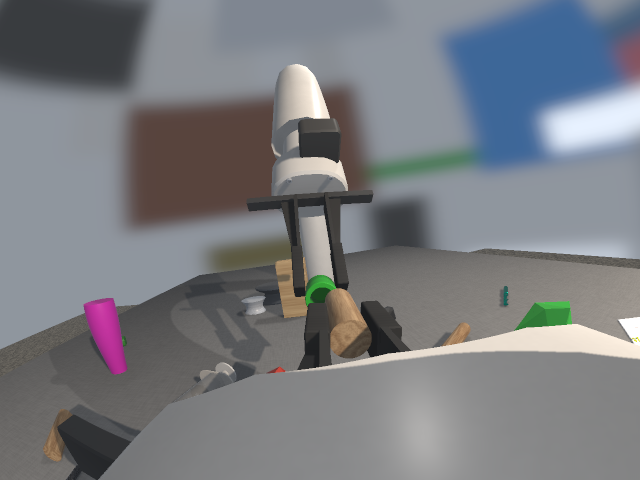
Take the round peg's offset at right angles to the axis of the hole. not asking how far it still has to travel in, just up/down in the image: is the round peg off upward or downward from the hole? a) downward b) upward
b

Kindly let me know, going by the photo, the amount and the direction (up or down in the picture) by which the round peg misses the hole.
Up, 4 mm

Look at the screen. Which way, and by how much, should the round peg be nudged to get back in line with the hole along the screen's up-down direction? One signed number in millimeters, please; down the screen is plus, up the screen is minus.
+4 mm

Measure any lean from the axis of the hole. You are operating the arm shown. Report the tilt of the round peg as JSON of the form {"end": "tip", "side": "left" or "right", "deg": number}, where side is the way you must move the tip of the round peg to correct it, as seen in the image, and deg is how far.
{"end": "tip", "side": "left", "deg": 1.5}

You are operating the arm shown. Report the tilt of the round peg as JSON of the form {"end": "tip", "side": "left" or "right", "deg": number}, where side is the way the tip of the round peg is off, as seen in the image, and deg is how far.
{"end": "tip", "side": "right", "deg": 1.5}

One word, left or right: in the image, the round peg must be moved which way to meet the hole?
left

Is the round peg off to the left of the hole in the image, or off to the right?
It's off to the right.

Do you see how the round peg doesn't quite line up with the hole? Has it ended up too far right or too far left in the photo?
It's ended up too far right.
